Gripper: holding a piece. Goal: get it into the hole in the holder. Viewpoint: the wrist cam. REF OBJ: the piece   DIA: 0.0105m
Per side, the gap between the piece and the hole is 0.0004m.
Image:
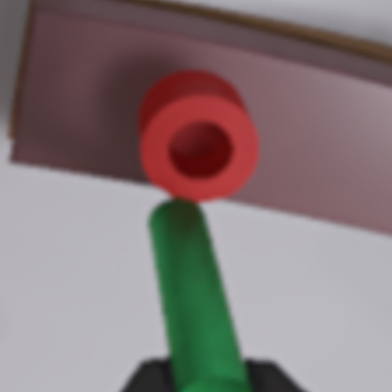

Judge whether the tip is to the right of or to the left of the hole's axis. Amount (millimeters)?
left, 6.6 mm
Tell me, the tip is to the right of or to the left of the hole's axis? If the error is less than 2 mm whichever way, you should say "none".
left
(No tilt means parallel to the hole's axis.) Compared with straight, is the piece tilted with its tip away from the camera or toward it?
It's tilted with its tip toward the camera.
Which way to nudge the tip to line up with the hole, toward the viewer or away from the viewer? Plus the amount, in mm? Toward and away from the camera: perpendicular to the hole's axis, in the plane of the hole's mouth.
toward, 12.2 mm
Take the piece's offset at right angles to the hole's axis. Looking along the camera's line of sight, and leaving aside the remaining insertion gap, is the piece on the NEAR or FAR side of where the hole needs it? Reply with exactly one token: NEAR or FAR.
FAR
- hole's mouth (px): (200, 151)
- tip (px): (177, 222)
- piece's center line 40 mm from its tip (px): (209, 376)
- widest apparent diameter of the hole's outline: 67 px
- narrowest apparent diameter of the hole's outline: 60 px
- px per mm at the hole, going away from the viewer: 5.4
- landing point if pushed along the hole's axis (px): (176, 220)
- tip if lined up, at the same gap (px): (201, 152)
